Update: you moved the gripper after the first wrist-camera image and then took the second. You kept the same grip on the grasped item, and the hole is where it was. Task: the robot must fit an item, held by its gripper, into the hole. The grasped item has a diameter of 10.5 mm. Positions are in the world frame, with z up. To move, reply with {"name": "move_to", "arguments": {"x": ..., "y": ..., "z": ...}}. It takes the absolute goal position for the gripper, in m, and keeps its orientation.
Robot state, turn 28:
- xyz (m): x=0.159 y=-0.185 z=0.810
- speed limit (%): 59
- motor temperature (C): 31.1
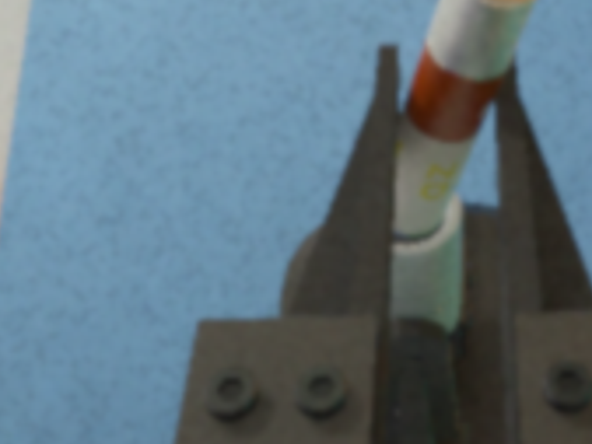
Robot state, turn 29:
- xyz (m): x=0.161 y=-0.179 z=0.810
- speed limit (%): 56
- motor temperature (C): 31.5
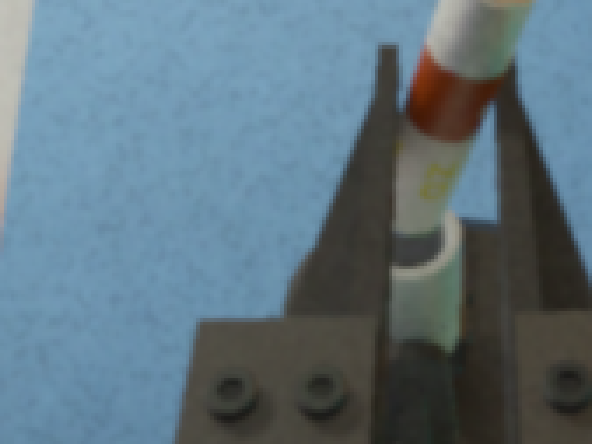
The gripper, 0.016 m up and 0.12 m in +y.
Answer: {"name": "move_to", "arguments": {"x": 0.161, "y": -0.059, "z": 0.826}}
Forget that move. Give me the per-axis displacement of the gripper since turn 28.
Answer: x=0.002 y=0.006 z=0.000
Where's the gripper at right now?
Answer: x=0.161 y=-0.179 z=0.810
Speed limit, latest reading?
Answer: 56%
